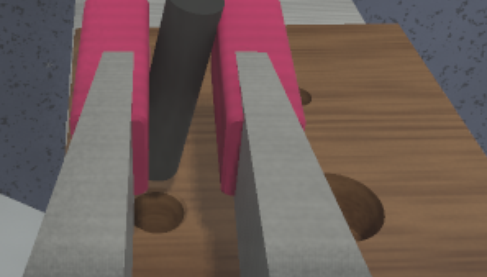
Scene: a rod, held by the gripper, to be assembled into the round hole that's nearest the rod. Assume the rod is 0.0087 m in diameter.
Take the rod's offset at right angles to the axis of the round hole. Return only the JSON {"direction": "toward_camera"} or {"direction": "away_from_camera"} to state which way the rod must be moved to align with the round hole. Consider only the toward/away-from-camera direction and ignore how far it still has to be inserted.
{"direction": "toward_camera"}
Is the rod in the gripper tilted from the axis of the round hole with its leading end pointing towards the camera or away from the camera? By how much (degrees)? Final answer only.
Away, 3 degrees
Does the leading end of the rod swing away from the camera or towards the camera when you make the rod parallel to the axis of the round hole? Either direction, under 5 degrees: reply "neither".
neither
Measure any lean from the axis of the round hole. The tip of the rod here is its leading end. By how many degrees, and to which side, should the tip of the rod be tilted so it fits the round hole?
9° to the right
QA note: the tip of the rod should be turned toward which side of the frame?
Right
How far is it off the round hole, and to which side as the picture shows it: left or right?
0.7 mm to the left
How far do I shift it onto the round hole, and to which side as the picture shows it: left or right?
0.7 mm to the right
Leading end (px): (154, 162)
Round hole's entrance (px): (156, 209)
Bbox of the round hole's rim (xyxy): [128, 189, 184, 230]
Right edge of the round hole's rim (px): (184, 210)
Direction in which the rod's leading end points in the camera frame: [-0.16, 0.81, 0.57]
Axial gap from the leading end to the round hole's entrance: 10.3 mm
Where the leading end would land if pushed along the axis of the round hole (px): (152, 204)
